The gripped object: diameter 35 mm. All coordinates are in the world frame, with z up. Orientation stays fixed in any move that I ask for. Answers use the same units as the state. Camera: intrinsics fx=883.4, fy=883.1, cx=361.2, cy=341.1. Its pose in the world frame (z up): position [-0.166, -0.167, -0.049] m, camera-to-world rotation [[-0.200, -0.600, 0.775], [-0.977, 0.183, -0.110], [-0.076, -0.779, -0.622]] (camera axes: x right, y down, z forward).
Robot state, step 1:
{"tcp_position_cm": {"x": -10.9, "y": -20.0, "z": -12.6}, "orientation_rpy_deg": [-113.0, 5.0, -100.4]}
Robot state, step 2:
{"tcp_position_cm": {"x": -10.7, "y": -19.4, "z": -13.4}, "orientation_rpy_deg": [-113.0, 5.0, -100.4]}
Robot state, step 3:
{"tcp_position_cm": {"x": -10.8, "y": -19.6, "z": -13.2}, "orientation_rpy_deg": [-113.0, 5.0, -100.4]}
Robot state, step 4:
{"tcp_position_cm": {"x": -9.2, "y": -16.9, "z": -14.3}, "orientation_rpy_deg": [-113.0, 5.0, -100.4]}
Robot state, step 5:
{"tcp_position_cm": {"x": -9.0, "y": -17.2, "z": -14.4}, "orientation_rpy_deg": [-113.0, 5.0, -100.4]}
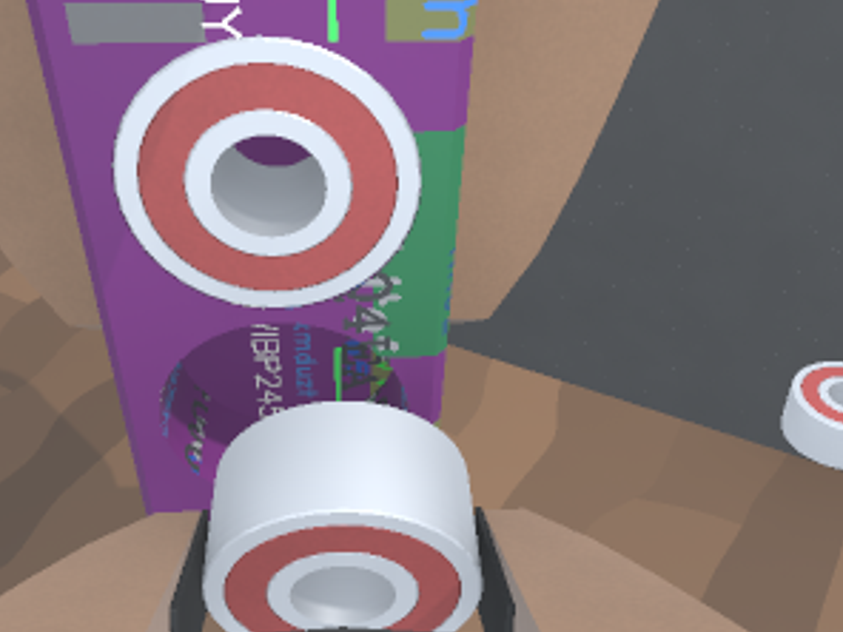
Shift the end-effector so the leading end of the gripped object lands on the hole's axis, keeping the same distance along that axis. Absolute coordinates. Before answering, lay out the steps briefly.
Now at {"x": -9.0, "y": -17.2, "z": -14.4}
Move by {"x": 0.1, "y": 0.7, "z": 0.6}
x: -9.0 + 0.1 = -8.9
y: -17.2 + 0.7 = -16.5
z: -14.4 + 0.6 = -13.8
Final answer: {"x": -8.9, "y": -16.5, "z": -13.8}

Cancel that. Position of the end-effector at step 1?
{"x": -10.9, "y": -20.0, "z": -12.6}

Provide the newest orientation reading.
[-113.0, 5.0, -100.4]

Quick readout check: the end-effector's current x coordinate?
-9.0 cm
